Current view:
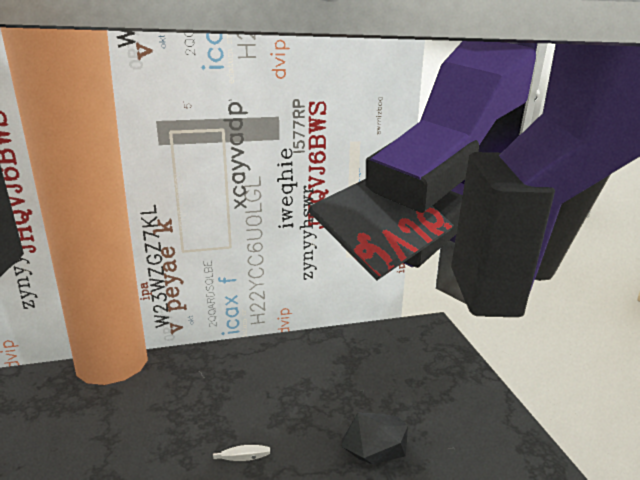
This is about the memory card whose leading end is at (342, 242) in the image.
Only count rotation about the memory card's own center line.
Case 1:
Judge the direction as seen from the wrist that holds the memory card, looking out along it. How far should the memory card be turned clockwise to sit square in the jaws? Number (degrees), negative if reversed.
22
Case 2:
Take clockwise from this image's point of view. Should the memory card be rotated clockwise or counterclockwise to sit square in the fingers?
Counterclockwise
